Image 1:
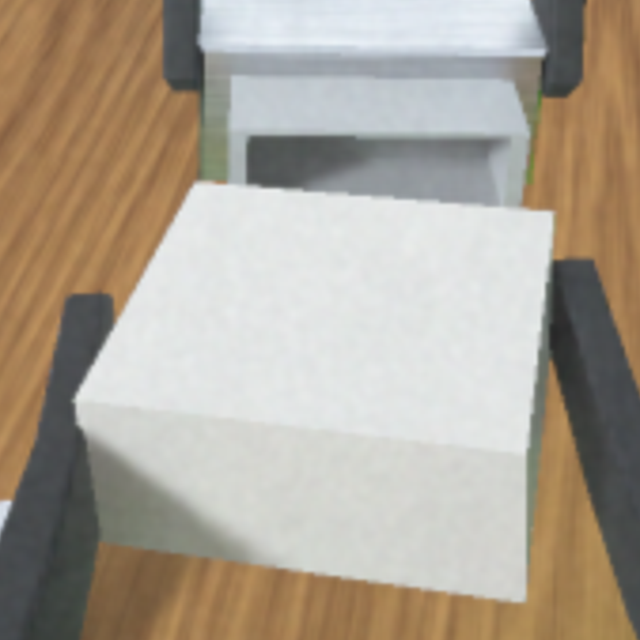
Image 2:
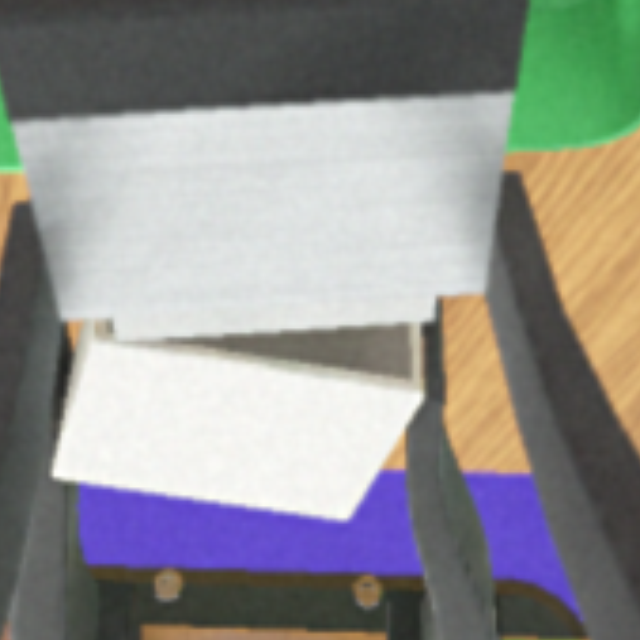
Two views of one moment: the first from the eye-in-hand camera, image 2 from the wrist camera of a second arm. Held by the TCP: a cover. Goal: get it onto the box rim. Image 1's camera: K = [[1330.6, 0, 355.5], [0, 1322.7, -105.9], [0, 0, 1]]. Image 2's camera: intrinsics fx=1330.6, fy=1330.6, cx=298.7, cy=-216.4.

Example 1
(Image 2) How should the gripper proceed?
Swing the cover's tail end 15.0 degrees right, pivoting on its leading end. Twist it 5.4 degrees clockwise, as seen from its tail end. Move the cover 0.9 mm right and 3.0 mm towards the camera. Then guide it straight on.

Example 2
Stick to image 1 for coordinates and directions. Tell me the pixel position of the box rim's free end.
[377, 174]

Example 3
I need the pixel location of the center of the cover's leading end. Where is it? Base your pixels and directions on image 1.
[373, 258]

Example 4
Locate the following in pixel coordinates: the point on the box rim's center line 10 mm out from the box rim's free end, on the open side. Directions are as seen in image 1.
[385, 237]

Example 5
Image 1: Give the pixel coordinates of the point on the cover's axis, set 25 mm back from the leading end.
[311, 455]

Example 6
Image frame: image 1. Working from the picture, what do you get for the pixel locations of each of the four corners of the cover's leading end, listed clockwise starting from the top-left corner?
[196, 180], [554, 210], [552, 337], [208, 302]

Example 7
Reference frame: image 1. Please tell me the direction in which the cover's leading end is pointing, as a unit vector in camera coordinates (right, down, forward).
[0.20, -0.36, 0.91]

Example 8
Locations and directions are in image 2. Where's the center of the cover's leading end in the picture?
[265, 301]

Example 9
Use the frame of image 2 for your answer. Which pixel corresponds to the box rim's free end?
[273, 280]

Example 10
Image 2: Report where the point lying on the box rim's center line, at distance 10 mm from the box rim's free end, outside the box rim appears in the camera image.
[275, 332]

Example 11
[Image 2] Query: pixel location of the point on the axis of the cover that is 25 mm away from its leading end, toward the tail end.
[215, 416]

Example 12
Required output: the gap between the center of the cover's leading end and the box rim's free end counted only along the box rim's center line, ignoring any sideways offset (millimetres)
9.3 mm

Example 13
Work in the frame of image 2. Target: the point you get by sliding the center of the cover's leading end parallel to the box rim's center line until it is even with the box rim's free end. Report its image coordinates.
[262, 252]

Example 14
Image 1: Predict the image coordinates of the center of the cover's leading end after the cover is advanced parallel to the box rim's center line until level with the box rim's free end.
[366, 199]

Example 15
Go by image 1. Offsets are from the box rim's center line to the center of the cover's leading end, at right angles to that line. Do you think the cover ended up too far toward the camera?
No

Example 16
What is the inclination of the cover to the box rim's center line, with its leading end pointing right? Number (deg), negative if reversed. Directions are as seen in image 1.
14.7

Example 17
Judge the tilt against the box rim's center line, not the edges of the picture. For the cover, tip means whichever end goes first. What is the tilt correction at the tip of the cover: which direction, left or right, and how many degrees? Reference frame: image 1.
Left, 14.7°
